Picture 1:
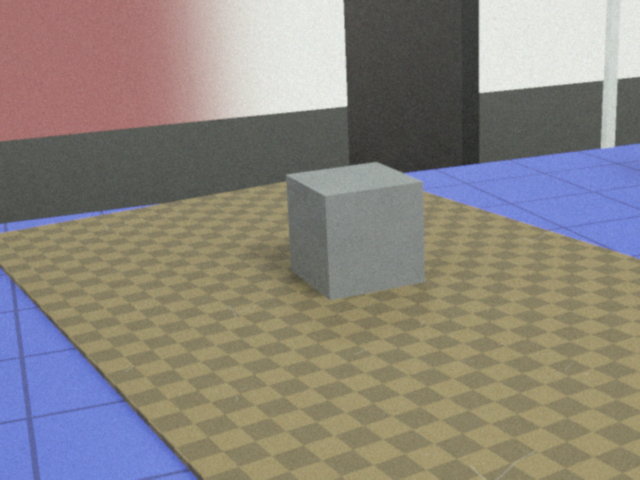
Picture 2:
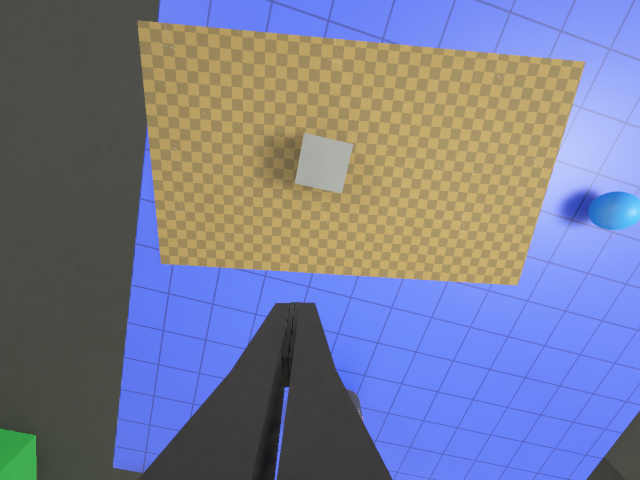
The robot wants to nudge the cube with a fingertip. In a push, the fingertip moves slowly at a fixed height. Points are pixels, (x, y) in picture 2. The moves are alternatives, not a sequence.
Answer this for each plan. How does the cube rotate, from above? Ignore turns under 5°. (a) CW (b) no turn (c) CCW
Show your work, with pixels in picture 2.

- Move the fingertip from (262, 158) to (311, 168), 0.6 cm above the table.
Center of mass: (322, 163)
Looking along the push, its line passes 0.9 cm right of the center of mass.
Pushing on the right turns it counterclockwise.
Answer: c

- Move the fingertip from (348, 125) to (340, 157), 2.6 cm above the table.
Center of mass: (322, 163)
Looking along the push, its line passes 1.7 cm left of the center of mass.
Pushing on the left turns it clockwise.
Answer: a

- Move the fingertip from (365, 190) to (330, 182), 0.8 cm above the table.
Center of mass: (322, 163)
Looking along the push, its line passes 1.9 cm left of the center of mass.
Pushing on the left turns it clockwise.
Answer: a

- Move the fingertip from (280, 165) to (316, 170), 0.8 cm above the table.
Center of mass: (322, 163)
Looking along the push, its line passes 0.9 cm right of the center of mass.
Pushing on the right turns it counterclockwise.
Answer: c

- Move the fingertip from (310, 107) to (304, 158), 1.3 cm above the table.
Center of mass: (322, 163)
Looking along the push, its line passes 2.0 cm right of the center of mass.
Pushing on the right turns it counterclockwise.
Answer: c

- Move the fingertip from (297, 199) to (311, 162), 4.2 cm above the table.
Center of mass: (322, 163)
Looking along the push, its line passes 1.2 cm left of the center of mass.
Pushing on the left turns it clockwise.
Answer: a

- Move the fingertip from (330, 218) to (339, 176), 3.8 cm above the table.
Center of mass: (322, 163)
Looking along the push, its line passes 1.9 cm right of the center of mass.
Pushing on the right turns it counterclockwise.
Answer: c

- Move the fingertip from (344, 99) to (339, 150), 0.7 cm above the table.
Center of mass: (322, 163)
Looking along the push, its line passes 1.7 cm left of the center of mass.
Pushing on the left turns it clockwise.
Answer: a
